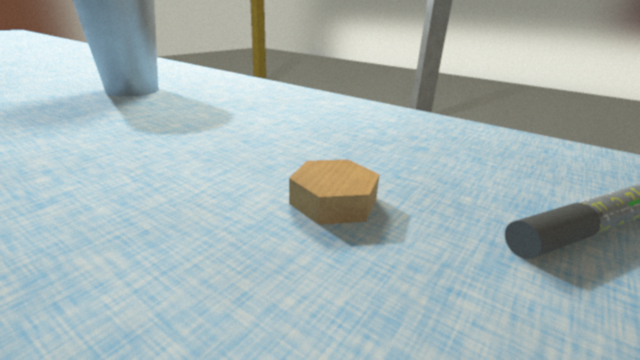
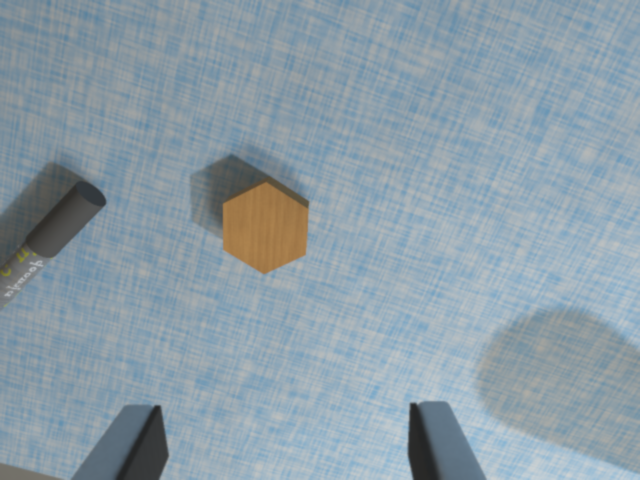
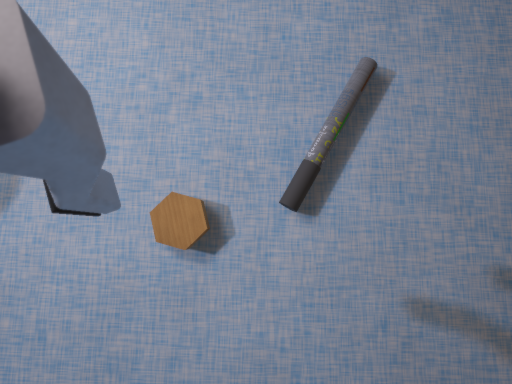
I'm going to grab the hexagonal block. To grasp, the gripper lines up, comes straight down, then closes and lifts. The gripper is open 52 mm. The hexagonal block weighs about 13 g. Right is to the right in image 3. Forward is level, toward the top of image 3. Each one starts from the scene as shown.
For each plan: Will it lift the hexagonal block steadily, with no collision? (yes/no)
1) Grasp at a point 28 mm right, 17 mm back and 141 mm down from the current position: no
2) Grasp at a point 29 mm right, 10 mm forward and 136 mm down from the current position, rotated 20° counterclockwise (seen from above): no
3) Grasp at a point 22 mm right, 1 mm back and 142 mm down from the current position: yes
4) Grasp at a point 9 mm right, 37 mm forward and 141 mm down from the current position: no
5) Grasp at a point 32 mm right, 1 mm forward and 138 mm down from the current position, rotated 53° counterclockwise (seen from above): yes
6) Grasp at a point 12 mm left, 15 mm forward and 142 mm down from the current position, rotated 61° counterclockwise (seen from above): no
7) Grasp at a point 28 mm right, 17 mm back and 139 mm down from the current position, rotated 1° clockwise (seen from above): no
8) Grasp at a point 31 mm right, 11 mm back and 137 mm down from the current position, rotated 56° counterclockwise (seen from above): no
